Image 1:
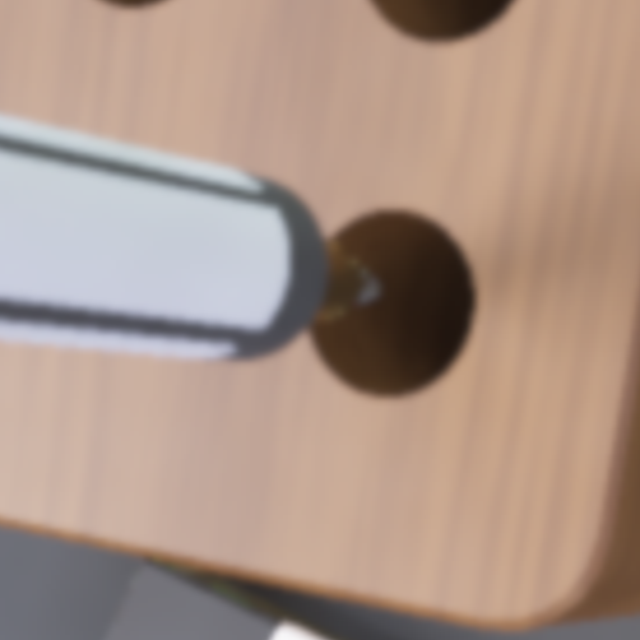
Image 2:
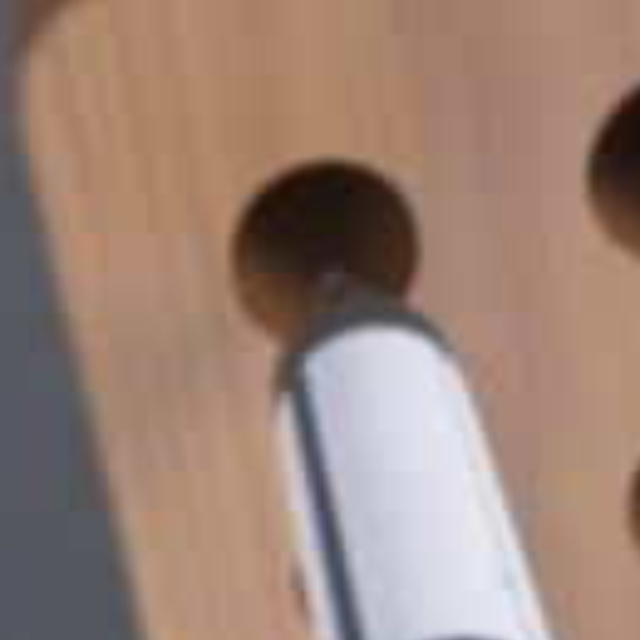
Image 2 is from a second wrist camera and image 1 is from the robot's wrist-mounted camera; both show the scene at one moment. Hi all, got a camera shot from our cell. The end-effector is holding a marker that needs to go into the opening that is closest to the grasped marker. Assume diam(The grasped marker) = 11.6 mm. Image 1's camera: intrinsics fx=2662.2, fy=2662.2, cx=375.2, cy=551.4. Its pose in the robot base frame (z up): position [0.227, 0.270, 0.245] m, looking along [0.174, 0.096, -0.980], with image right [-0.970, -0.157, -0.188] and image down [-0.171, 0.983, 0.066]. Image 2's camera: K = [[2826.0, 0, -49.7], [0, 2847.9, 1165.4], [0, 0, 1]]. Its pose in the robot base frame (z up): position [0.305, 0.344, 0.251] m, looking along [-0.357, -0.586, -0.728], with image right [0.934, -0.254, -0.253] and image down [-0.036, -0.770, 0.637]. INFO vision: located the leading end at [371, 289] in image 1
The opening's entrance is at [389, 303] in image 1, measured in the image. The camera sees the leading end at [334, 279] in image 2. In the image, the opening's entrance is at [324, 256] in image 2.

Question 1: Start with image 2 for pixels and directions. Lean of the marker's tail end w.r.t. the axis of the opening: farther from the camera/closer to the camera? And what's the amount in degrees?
0 degrees
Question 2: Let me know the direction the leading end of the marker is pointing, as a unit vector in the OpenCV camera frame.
[0.01, -0.61, 0.79]
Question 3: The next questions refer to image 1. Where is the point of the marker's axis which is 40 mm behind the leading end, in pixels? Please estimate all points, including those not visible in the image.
[64, 239]
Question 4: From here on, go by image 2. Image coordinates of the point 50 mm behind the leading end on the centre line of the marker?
[421, 612]
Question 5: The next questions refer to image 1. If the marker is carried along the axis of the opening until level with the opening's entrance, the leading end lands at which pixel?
[386, 291]
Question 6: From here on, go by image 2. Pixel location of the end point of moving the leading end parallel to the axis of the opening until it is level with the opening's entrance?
[331, 266]
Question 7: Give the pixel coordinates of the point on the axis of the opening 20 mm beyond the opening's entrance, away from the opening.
[353, 368]
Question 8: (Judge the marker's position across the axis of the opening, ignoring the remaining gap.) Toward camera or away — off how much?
1 mm away from the camera.
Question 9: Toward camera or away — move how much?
1 mm toward the camera.
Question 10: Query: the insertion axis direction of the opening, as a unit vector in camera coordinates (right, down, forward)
[0.01, -0.61, 0.79]
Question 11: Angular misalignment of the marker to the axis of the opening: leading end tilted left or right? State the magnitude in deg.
0 degrees
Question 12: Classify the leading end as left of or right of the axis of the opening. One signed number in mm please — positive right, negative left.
0
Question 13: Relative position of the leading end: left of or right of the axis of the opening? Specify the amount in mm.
0 mm
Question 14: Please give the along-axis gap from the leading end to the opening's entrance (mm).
2 mm
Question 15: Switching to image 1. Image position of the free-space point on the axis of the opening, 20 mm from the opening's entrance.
[256, 283]
